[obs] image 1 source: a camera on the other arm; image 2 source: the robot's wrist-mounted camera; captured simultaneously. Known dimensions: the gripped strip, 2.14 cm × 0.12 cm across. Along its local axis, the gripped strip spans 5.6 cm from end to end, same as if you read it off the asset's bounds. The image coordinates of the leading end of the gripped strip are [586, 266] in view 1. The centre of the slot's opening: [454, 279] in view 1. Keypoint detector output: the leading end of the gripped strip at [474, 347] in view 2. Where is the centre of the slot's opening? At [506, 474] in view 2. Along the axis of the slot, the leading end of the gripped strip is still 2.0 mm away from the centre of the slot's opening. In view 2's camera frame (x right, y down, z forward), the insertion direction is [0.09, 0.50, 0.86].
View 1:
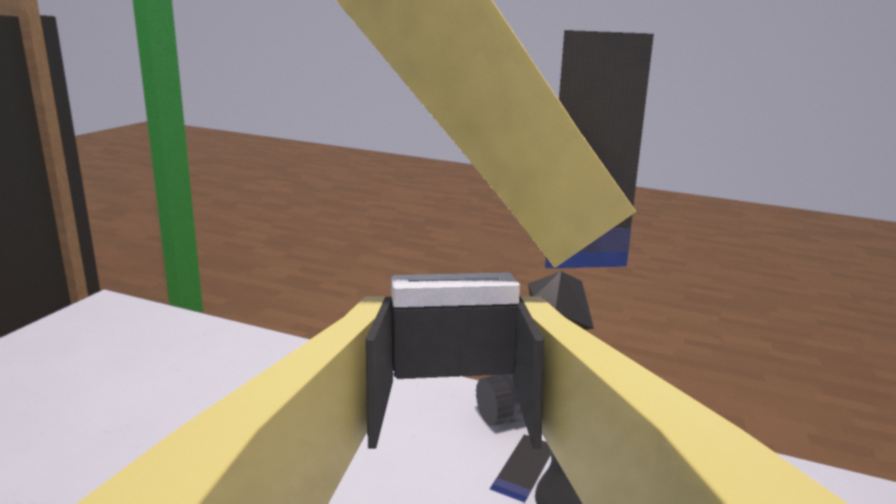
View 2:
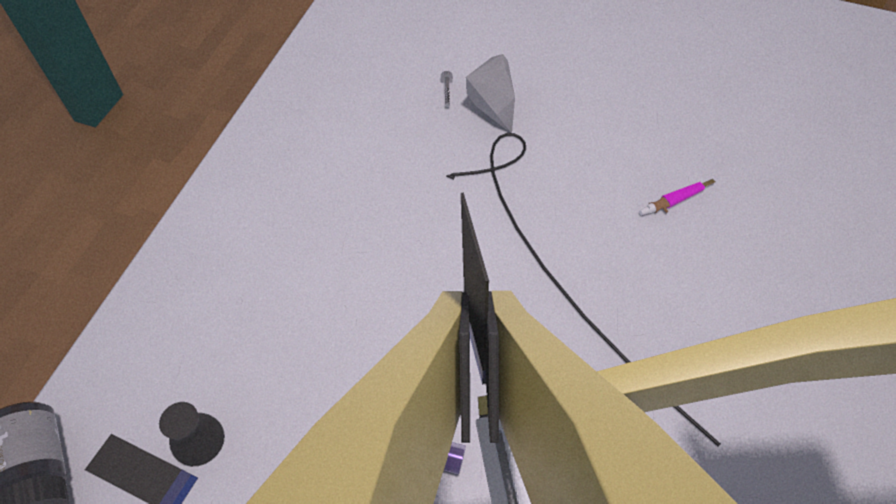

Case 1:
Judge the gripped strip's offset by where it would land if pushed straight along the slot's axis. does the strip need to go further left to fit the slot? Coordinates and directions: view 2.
no
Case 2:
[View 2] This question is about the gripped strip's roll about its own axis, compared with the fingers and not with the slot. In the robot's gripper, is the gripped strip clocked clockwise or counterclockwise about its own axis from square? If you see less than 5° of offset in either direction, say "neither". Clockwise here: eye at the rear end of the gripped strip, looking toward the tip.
counterclockwise
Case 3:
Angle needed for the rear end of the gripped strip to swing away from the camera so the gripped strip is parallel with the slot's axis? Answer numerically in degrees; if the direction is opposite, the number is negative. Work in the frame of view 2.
-1
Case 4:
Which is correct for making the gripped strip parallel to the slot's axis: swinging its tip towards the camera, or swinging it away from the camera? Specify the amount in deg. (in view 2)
1° away
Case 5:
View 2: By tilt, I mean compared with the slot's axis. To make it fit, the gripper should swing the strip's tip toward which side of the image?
Right
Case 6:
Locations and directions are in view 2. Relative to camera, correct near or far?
Near
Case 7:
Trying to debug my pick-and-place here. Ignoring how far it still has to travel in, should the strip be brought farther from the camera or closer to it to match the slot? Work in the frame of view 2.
Closer
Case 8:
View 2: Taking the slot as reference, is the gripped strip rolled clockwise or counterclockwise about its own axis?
counterclockwise
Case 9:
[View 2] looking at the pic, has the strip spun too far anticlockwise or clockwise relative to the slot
anticlockwise
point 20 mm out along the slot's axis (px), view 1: [456, 198]
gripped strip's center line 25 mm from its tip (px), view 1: [595, 168]
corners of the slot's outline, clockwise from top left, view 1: [408, 278], [498, 276], [500, 279], [409, 281]
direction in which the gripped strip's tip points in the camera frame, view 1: [-0.03, 0.95, 0.30]
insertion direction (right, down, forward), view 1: [-0.02, 0.97, 0.24]
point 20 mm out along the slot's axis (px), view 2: [505, 455]
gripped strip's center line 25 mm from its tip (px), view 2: [474, 306]
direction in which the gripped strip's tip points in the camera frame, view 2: [0.04, 0.52, 0.85]
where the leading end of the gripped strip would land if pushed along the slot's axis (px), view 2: [475, 350]
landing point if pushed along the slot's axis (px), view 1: [585, 274]
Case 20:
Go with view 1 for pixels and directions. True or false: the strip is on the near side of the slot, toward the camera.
False
